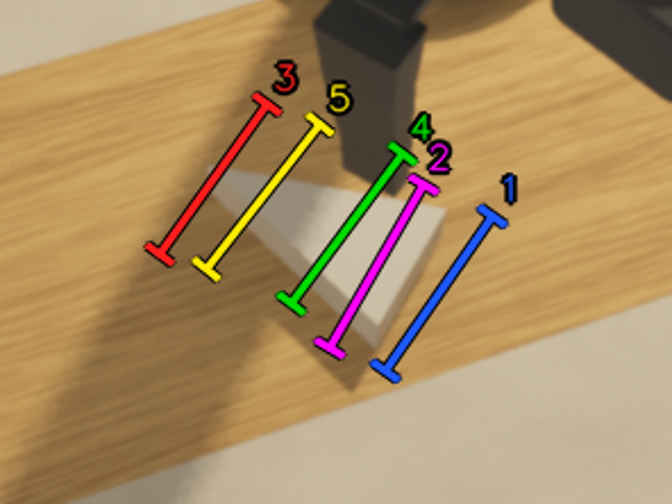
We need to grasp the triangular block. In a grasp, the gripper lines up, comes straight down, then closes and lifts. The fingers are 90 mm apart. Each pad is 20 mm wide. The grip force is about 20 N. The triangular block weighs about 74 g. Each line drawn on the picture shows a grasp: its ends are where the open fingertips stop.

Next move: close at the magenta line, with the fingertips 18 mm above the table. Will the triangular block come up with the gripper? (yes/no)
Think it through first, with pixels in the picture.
Open fingertips: (329, 348) and (423, 184)
Way in: clear.
The fingers overlap it by 7 mm from their tips.
Width at the pads: 59 mm
Once gripped, the pads press on it about 15° from head-on.
Weight: about 74 g
Center of mass: (342, 244), 19 mm horizontally from the middle of where it's gripped
The pads can hold that.
Answer: yes
